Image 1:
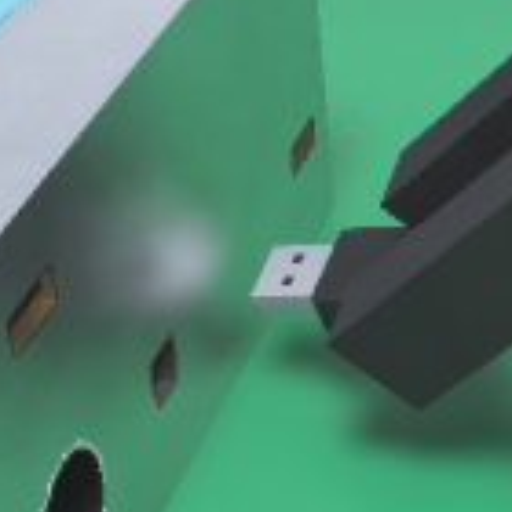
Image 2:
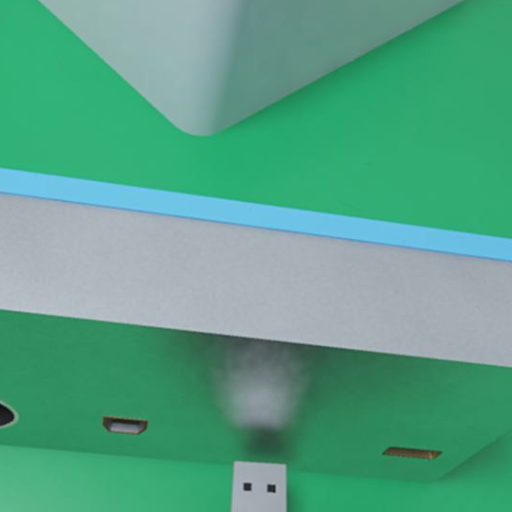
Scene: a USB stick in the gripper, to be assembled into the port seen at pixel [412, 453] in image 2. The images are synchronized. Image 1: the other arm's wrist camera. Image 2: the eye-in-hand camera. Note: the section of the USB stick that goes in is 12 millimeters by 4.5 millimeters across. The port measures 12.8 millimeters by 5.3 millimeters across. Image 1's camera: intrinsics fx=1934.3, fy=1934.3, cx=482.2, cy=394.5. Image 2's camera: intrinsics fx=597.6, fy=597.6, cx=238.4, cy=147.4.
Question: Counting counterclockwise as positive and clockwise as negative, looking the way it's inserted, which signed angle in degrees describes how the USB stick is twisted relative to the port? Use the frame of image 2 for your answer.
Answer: 10°
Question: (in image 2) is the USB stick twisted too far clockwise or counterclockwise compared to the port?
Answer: counterclockwise
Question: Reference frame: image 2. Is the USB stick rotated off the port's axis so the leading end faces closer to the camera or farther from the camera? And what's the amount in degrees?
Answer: farther, 12 degrees
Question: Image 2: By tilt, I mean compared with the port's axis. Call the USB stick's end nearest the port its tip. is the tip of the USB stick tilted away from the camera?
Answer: yes
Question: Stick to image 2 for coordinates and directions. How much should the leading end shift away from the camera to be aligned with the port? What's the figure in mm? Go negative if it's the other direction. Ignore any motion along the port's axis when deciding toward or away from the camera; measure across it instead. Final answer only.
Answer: 7.9
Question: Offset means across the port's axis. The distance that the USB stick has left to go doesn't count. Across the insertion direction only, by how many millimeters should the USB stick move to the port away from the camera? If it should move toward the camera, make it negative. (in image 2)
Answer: +7.9 mm
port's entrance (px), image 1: (302, 146)
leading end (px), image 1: (266, 280)
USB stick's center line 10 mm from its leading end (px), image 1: (321, 279)
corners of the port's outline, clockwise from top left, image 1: (312, 115), (314, 141), (293, 177), (290, 151)
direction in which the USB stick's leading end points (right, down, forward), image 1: [-0.93, -0.01, 0.36]
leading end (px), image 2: (259, 467)
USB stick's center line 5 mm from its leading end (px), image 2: (259, 489)
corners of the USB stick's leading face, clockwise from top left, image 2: (234, 460), (286, 463), (285, 474), (233, 470)
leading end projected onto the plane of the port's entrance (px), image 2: (259, 444)
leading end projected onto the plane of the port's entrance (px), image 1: (237, 277)
